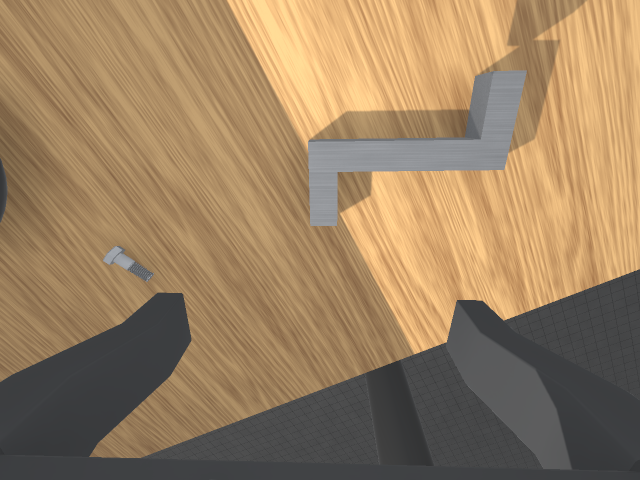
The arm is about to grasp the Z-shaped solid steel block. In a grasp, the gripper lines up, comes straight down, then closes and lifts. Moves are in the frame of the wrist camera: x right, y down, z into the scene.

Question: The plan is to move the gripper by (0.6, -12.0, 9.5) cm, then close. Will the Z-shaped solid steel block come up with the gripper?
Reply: No.

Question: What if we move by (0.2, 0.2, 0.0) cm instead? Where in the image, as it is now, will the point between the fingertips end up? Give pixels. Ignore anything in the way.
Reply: (325, 327)

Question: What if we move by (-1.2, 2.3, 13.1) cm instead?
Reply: (304, 304)

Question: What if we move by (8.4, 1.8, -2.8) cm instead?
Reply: (625, 414)
